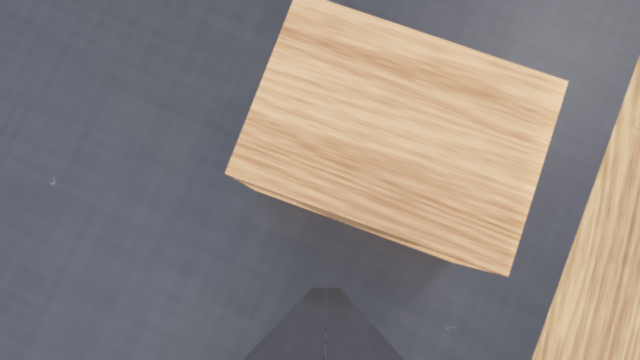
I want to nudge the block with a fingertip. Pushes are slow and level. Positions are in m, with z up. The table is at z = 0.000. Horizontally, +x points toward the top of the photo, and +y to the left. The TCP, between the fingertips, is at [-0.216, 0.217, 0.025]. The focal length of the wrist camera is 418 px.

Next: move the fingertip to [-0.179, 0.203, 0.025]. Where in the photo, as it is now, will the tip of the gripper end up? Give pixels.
[365, 193]

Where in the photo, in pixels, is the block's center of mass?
[385, 145]

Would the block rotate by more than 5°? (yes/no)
no
